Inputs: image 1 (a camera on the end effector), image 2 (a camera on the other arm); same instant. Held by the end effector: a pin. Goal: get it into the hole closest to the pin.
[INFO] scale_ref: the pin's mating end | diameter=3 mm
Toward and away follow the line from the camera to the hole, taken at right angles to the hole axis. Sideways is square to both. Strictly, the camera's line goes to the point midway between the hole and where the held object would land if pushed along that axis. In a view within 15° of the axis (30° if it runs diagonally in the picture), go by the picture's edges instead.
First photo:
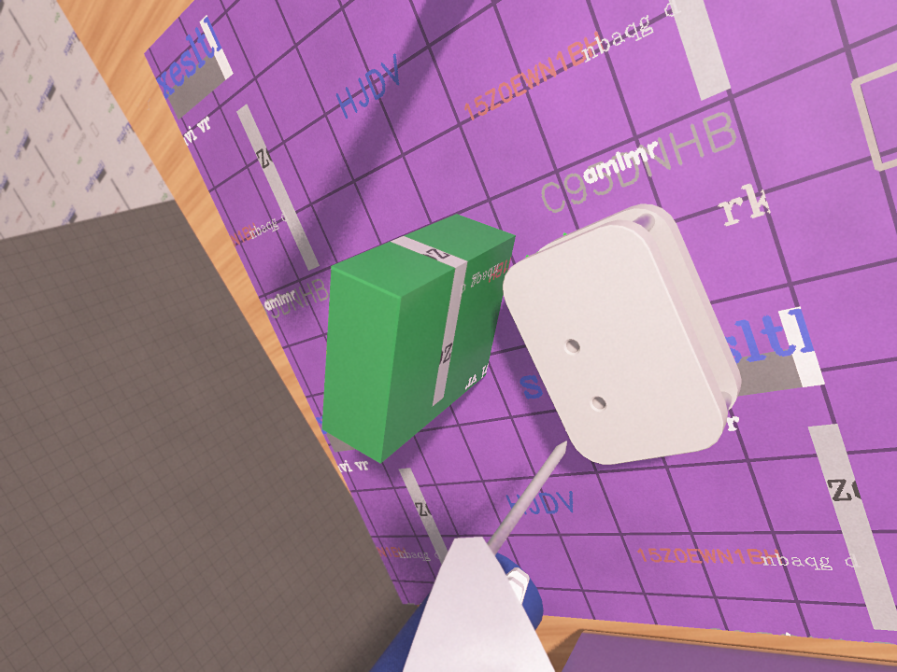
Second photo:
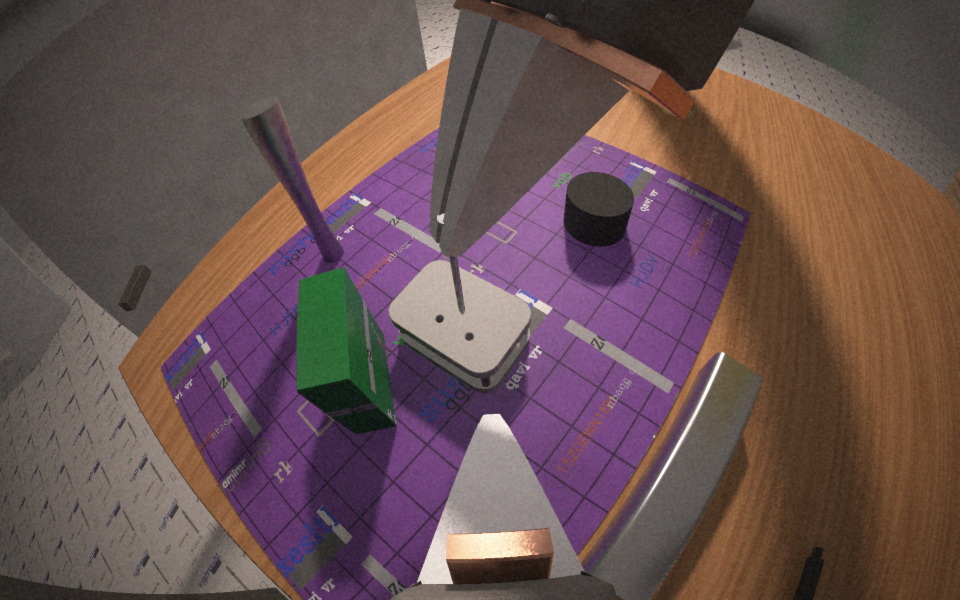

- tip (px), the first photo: (566, 441)
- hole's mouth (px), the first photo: (598, 404)
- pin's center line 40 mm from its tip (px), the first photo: (503, 531)
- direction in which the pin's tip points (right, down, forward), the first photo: [0.51, -0.40, 0.76]
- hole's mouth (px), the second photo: (469, 336)
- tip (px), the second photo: (462, 314)
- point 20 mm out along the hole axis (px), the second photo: (464, 316)
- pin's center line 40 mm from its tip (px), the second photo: (453, 261)
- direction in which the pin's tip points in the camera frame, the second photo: [0.04, 0.53, 0.84]
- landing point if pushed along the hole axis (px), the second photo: (468, 338)
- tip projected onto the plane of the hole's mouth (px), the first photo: (595, 404)
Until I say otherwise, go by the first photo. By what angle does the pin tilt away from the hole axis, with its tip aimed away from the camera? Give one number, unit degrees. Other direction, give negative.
-1
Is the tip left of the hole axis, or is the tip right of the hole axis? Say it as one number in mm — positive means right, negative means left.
-0.4
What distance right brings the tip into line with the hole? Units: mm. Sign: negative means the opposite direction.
0.4
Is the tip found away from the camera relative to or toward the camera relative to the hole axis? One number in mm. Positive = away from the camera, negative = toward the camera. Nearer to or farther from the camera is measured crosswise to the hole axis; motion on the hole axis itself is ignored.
0.9
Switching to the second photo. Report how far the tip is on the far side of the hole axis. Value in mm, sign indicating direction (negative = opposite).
-0.7
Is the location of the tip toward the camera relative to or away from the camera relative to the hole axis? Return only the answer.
toward
